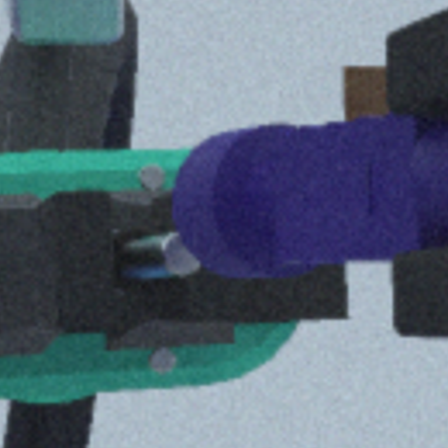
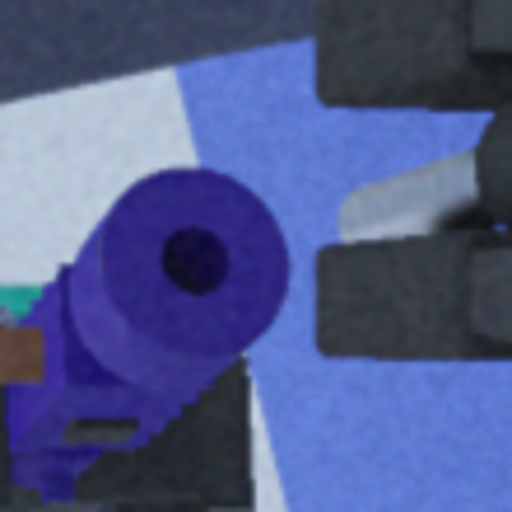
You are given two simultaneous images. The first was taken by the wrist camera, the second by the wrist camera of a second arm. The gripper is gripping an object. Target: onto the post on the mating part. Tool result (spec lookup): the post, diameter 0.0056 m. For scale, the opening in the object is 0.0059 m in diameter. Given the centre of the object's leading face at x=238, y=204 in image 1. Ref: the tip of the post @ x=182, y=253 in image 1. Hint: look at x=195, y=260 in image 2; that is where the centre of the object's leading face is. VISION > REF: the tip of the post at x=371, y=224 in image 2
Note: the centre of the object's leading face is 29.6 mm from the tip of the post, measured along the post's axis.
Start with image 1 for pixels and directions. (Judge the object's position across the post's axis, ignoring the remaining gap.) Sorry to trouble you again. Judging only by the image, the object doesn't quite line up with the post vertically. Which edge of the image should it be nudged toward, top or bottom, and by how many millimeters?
Bottom, 5 mm

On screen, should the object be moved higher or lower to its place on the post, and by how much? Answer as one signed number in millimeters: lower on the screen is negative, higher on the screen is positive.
-5 mm

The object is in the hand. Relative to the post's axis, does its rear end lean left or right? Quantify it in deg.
11° right

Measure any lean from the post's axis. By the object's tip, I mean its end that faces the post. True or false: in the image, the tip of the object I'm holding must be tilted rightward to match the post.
True
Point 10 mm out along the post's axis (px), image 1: x=201, y=250
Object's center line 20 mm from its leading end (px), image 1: x=320, y=196
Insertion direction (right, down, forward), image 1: [-0.35, -0.01, 0.94]
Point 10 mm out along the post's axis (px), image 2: x=326, y=238
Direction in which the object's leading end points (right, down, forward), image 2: [0.30, -0.25, -0.92]
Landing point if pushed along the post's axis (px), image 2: x=313, y=219
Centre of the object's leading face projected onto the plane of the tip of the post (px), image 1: x=178, y=217
